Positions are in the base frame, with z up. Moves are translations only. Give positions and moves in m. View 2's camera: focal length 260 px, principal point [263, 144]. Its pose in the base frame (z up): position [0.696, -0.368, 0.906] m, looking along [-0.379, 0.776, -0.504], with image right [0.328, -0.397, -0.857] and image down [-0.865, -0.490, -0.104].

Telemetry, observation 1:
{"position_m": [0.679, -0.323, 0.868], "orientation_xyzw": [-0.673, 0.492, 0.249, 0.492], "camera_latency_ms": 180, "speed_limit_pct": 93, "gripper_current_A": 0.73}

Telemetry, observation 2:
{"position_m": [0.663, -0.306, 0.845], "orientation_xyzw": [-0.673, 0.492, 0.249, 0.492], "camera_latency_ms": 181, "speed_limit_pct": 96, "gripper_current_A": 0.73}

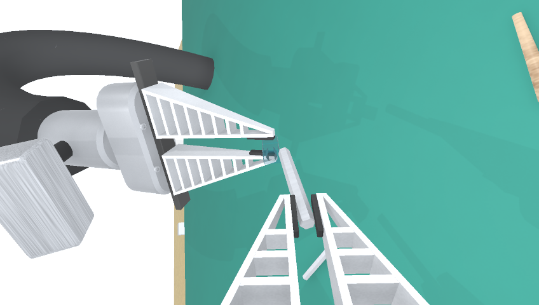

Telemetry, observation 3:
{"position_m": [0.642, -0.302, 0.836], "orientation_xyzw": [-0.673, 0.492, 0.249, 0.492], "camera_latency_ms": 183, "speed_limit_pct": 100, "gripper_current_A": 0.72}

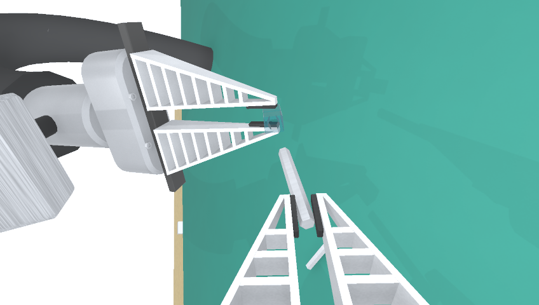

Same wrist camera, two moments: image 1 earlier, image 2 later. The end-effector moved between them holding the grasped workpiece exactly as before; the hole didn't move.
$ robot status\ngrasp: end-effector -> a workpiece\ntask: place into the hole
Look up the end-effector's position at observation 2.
[0.663, -0.306, 0.845]

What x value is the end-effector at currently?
0.642 m

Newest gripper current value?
0.72 A
